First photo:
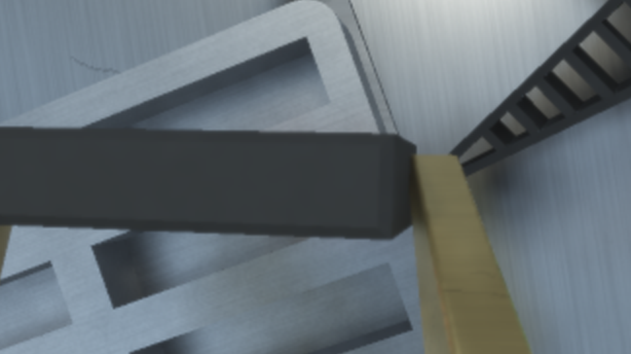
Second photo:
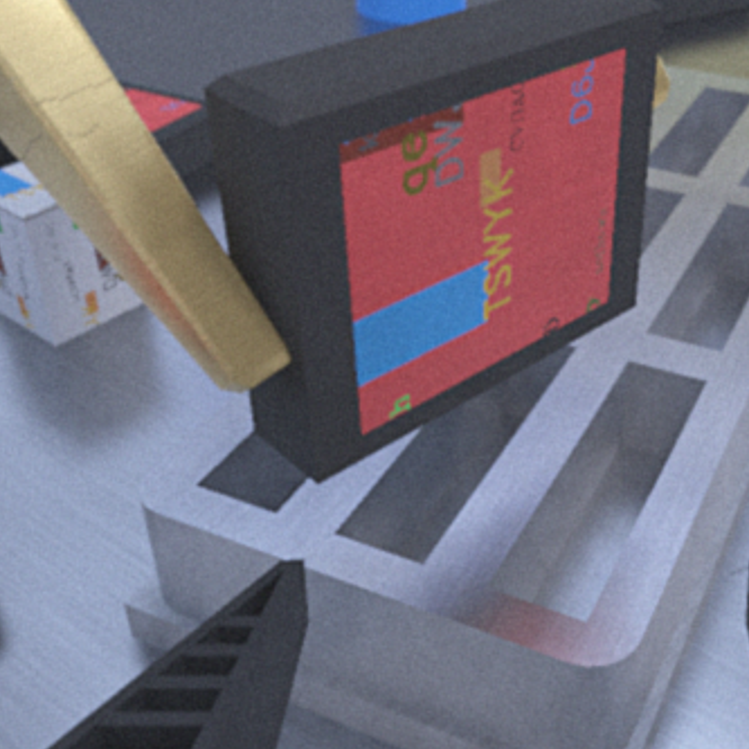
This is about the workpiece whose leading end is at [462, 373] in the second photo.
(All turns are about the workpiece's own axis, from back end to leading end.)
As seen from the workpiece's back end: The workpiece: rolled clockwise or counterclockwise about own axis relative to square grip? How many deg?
clockwise, 1 deg
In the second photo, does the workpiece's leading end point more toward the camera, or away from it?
away
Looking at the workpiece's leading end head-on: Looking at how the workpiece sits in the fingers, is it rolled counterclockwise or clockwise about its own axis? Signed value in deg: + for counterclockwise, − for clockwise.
1
